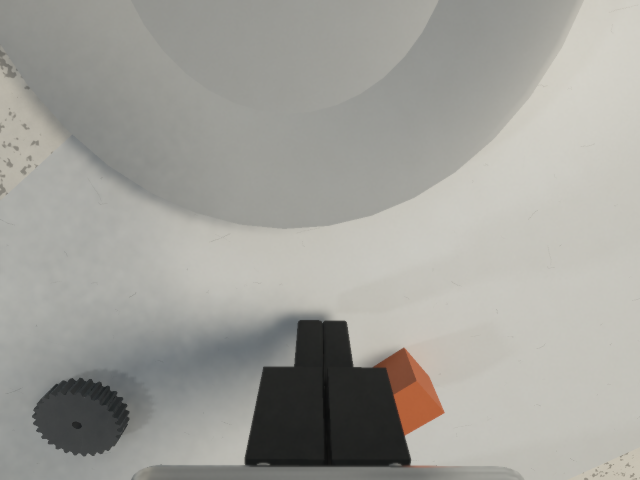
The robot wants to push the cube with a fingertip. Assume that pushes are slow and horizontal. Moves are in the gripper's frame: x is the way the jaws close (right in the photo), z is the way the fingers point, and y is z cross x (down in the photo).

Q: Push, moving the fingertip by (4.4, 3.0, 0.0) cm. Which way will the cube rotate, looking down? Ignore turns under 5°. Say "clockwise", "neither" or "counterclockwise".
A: clockwise

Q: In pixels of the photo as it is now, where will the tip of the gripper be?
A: (403, 378)

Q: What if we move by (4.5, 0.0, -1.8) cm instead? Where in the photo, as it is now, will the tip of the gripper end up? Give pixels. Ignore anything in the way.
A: (422, 353)
